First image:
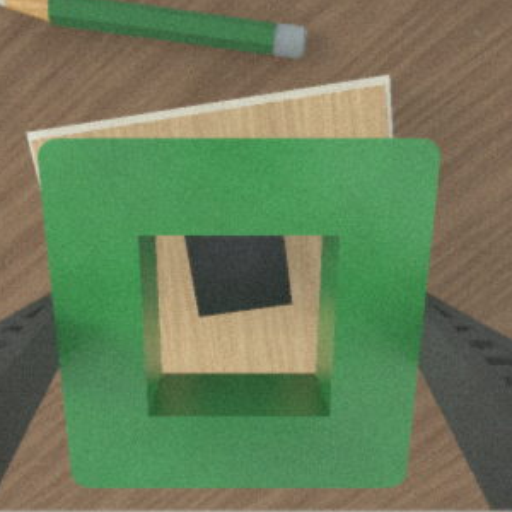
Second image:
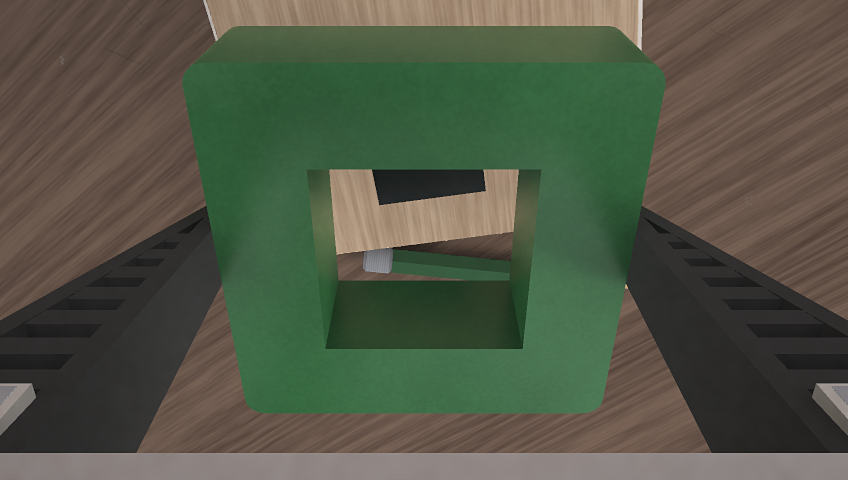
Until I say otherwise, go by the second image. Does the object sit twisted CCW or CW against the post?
It sits twisted 8° CW.

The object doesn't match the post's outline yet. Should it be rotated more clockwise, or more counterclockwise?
It should be rotated more counterclockwise.

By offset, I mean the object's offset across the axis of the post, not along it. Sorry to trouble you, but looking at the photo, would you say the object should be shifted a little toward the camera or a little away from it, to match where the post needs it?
away

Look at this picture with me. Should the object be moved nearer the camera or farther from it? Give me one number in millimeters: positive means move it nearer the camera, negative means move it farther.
-1 mm

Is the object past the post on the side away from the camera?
No
